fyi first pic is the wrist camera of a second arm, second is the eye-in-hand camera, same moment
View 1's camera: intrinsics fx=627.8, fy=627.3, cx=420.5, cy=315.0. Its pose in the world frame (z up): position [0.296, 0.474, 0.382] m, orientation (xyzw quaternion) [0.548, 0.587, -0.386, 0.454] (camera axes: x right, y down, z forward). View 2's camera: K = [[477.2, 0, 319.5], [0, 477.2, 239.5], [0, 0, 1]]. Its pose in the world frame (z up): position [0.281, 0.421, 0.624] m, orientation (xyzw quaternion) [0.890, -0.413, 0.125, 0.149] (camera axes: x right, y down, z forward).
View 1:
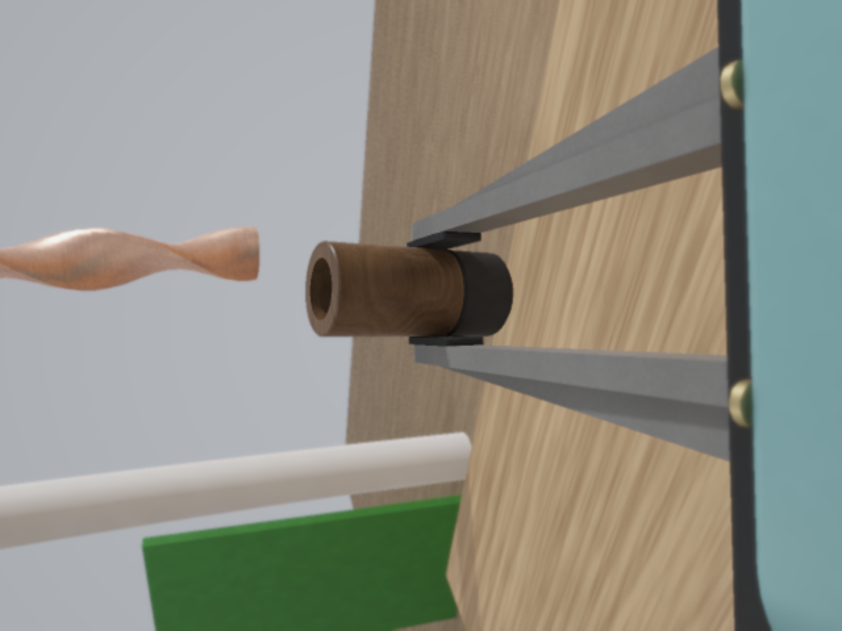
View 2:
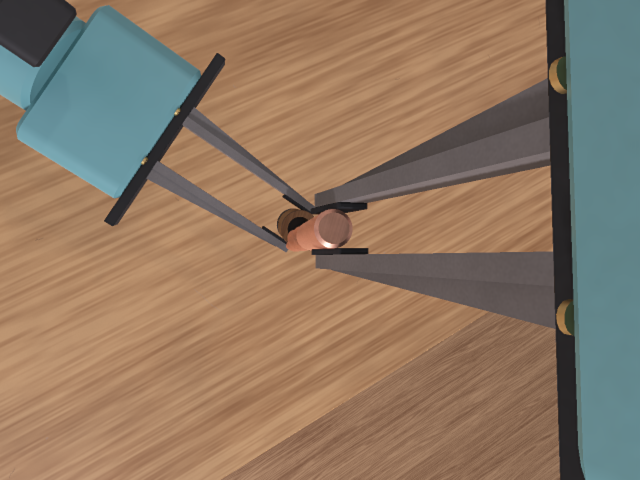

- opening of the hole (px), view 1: [320, 289]
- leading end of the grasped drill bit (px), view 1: [255, 253]
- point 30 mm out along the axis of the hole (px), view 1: [181, 284]
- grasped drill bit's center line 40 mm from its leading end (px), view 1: [40, 261]
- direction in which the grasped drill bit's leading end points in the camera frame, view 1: [0.83, -0.09, 0.54]
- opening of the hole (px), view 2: [299, 229]
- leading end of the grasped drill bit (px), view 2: [294, 241]
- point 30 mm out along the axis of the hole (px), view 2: [305, 232]
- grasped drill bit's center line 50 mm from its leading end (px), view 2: [305, 237]
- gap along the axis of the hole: 15.0 mm
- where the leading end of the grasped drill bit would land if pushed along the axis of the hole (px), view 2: [292, 238]
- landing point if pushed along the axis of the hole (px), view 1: [321, 257]
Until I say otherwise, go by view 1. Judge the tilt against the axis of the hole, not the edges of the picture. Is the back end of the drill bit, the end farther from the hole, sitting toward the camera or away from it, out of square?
Toward the camera
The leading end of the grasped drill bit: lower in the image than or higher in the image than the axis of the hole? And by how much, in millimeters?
higher, 7.2 mm
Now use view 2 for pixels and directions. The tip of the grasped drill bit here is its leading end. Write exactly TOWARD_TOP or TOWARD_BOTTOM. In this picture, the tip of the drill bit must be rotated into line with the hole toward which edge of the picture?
TOWARD_TOP
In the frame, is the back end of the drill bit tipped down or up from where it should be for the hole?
up
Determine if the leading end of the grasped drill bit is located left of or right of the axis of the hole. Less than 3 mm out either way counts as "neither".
left
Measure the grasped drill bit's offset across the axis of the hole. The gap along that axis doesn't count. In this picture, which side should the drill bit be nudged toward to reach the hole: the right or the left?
It should be nudged toward the right.
